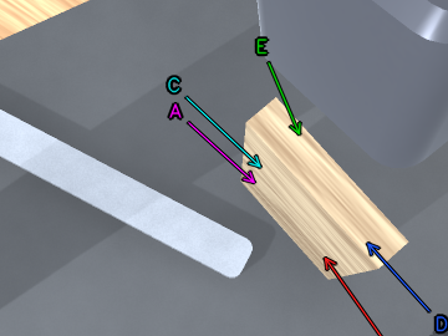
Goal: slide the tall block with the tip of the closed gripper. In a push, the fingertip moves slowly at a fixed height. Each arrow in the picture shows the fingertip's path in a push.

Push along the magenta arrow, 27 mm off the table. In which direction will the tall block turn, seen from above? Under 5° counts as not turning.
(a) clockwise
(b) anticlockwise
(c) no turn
c
